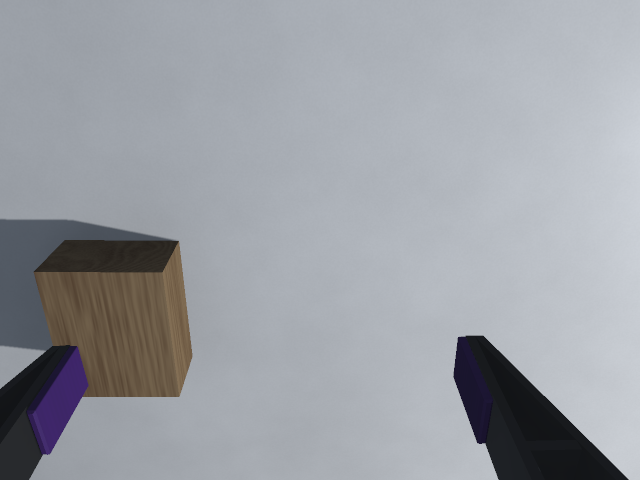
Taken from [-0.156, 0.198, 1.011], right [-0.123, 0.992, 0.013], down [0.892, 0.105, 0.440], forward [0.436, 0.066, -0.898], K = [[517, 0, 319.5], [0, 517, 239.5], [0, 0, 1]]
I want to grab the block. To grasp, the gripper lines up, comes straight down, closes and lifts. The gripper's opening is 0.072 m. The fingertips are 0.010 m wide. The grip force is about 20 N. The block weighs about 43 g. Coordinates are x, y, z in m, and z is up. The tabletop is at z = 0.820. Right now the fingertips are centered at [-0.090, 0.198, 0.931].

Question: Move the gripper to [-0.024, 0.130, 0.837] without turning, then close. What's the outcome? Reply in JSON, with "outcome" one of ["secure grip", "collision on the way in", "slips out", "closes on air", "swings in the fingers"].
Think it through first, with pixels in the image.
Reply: Open fingertips: [16, 326] and [194, 322]
Their height above the table: 0.017 m
Way in: clear.
The fingers overlap it by 0.009 m from their tips.
Width at the pads: 0.046 m
Once gripped, the pads press on it head-on.
Weight: about 43 g
Center of mass: [122, 319], 0.001 m horizontally from the middle of where it's gripped
The pads can hold that.
Answer: {"outcome": "secure grip"}
